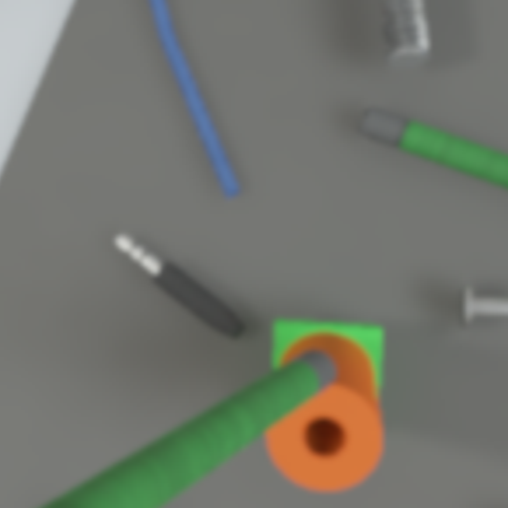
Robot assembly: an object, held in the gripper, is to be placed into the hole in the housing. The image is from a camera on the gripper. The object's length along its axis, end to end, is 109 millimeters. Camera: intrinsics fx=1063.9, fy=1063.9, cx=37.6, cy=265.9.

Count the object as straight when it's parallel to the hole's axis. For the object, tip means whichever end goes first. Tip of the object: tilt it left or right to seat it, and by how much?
Left by 17°
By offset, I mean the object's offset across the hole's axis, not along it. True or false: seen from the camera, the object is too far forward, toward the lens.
True
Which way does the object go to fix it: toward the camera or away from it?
Away from the camera, 16 mm.
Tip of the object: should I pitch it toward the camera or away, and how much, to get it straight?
Toward, 2°
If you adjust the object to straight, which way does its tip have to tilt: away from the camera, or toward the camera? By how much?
Toward the camera, 2 degrees
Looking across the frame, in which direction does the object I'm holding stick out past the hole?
To the left.
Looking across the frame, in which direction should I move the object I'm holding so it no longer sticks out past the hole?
To the right.
